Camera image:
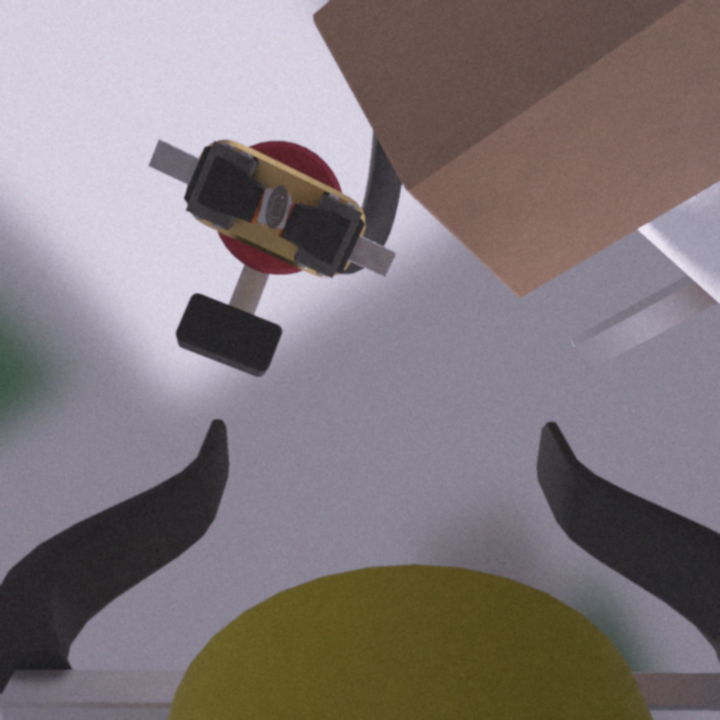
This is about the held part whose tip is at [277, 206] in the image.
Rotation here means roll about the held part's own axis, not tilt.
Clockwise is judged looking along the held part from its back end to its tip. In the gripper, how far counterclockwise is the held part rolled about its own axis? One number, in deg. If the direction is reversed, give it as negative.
-9
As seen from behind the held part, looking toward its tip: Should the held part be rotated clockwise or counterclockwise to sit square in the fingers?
counterclockwise
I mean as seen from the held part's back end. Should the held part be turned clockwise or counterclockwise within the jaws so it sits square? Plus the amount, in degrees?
9° counterclockwise
